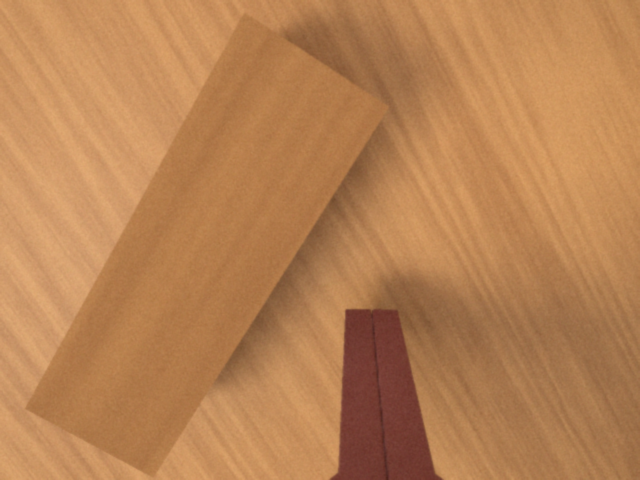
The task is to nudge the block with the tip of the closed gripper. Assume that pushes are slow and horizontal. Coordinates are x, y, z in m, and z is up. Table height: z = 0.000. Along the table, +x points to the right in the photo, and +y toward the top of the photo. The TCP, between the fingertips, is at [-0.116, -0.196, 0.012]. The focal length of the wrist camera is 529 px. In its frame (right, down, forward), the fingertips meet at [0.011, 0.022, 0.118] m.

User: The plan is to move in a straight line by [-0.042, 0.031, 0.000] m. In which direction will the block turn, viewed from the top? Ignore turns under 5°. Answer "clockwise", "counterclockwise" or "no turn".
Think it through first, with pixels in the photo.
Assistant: The push goes from [369, 336] to [175, 197].
In the photo, it goes mostly left.
The center of mass is at [212, 248]. Projected to the push's height, it's at [215, 244].
The push's line passes above the center of mass.
Pushing left, above the center of mass, turns it counterclockwise.
Answer: counterclockwise

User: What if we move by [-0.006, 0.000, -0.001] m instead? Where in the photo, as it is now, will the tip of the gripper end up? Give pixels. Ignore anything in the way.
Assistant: [342, 335]

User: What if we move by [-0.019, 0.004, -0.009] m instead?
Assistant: [288, 304]
